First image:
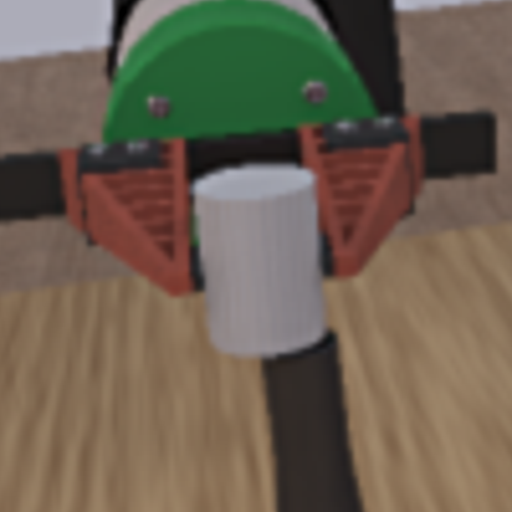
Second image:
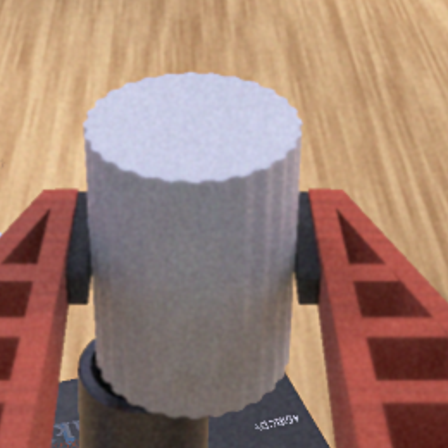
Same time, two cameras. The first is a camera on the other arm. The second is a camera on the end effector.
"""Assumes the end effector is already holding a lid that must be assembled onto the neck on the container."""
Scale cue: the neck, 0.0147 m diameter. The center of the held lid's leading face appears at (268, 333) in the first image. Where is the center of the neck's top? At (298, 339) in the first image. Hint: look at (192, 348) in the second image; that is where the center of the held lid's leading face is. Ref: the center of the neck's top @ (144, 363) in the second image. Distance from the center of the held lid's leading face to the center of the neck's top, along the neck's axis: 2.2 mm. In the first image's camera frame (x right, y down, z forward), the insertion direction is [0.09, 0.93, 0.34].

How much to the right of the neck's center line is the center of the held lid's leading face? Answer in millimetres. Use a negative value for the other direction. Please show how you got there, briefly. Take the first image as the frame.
Leading end at (268, 333), neck at (298, 339)
Gap along the axis ≈ 2.2 mm
Pushed straight on, it lands at (269, 344)
Its miss has a component of 28.8 px to the left
Scale that way ≈ 5.53 px/mm
Offset = 28.8 / 5.53 = 5.2 mm
=> -5.2
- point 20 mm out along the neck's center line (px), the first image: (285, 236)
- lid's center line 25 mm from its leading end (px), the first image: (255, 201)
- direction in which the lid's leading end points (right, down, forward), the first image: [0.06, 0.94, 0.33]
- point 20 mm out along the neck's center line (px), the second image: (147, 213)
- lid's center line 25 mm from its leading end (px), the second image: (192, 153)
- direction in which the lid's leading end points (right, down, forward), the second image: [0.00, 0.87, 0.50]
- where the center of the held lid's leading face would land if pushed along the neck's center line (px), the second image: (192, 363)
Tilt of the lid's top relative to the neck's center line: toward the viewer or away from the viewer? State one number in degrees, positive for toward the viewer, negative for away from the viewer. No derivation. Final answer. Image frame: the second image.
0
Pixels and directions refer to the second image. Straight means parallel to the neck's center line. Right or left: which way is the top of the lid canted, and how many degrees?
Left, 2 degrees
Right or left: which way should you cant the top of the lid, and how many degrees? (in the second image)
Right, 2 degrees
